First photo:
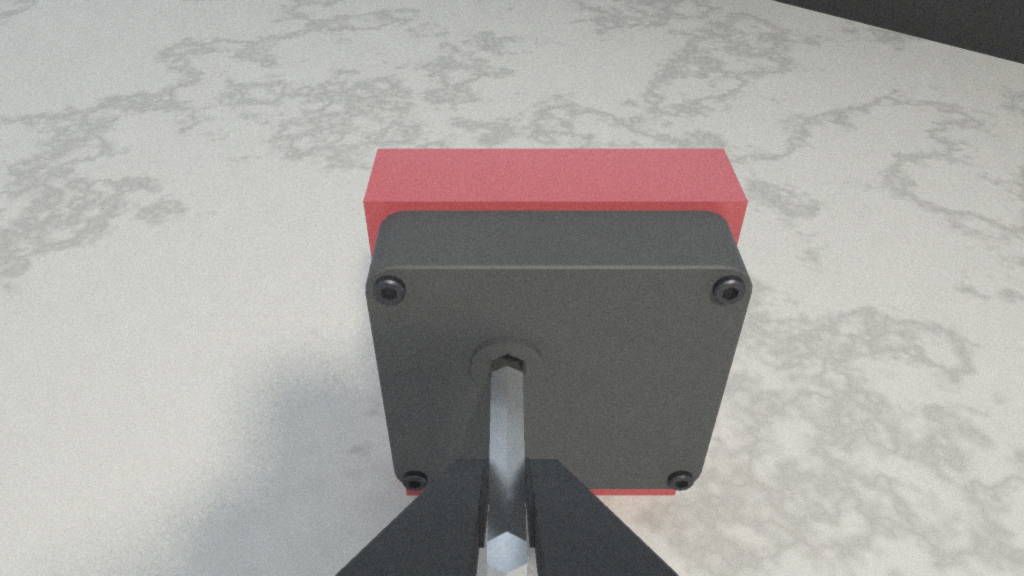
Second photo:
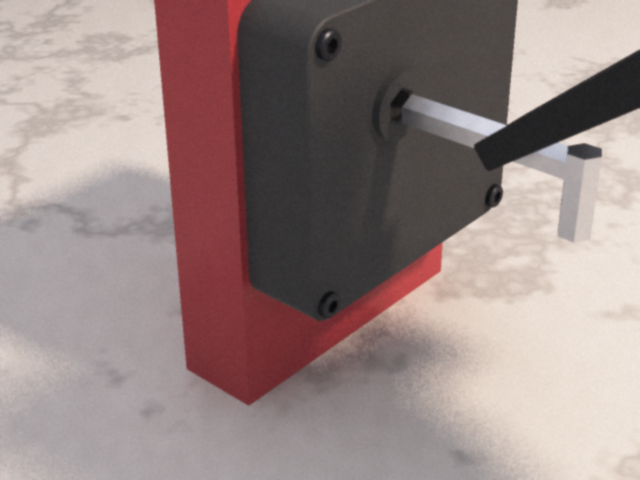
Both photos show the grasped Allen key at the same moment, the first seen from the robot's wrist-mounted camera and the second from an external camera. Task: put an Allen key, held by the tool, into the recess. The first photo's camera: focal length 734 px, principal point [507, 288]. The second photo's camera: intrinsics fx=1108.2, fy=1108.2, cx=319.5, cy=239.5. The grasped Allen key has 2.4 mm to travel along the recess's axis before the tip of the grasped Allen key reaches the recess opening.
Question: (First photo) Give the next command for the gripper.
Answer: It's lined up and straight, so slide it straight in.
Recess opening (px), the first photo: [507, 369]
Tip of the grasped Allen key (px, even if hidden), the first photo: [507, 376]
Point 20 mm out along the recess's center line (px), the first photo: [507, 439]
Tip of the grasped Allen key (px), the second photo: [409, 109]
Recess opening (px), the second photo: [401, 106]
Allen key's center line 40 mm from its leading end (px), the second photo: [559, 160]
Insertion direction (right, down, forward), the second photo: [-0.75, -0.34, 0.57]
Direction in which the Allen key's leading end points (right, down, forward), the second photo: [-0.75, -0.34, 0.57]
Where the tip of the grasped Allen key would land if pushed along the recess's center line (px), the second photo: [401, 106]
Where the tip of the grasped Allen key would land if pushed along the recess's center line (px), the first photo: [507, 369]

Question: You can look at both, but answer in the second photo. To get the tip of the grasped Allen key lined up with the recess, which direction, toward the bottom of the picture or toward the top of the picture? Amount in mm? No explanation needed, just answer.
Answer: 0.0 mm
